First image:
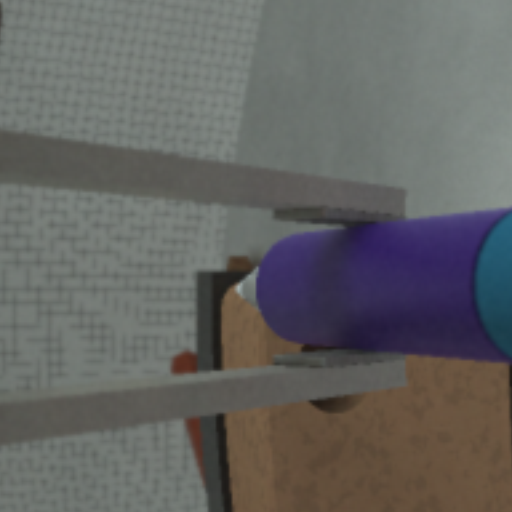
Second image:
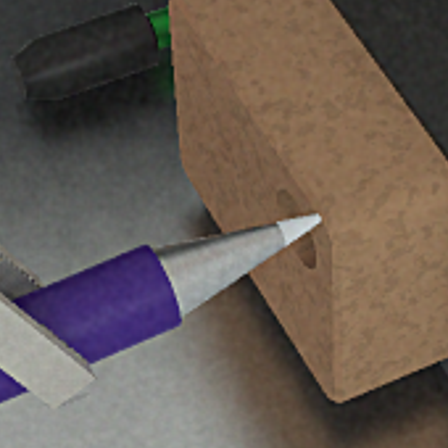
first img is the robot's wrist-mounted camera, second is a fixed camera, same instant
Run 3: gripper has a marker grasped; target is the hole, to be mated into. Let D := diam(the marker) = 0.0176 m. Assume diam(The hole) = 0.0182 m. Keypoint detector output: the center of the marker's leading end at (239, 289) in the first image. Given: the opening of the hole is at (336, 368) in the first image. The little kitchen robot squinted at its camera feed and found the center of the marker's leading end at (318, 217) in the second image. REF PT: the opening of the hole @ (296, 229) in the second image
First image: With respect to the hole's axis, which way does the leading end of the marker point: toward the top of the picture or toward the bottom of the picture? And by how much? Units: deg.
0.5° down

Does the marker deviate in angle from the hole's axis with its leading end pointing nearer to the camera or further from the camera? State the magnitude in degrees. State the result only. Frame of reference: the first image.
1.3° nearer

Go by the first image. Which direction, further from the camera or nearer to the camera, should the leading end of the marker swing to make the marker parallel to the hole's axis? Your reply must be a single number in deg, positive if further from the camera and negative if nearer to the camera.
1.3

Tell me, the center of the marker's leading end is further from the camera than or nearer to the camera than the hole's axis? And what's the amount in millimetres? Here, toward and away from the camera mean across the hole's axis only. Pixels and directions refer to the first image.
24.3 mm nearer

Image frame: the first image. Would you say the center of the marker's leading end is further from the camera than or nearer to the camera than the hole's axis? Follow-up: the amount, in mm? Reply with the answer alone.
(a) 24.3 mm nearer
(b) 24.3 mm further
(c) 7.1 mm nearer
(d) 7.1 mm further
a

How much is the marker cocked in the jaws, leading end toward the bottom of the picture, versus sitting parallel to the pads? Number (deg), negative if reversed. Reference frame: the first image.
0.3

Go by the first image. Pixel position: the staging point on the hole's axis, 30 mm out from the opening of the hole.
(396, 378)

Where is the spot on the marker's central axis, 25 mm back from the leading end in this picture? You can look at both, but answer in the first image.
(282, 288)

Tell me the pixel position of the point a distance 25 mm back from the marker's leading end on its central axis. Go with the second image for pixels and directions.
(206, 265)

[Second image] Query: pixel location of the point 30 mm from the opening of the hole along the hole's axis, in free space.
(167, 281)

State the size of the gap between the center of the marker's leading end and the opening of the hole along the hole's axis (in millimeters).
2.7

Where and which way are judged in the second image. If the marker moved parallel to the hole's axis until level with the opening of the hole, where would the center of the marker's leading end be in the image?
(330, 213)

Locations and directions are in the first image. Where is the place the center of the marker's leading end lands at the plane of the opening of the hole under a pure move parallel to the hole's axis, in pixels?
(235, 289)

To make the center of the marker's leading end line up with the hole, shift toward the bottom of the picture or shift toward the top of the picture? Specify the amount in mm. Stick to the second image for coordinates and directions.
0.4 mm down
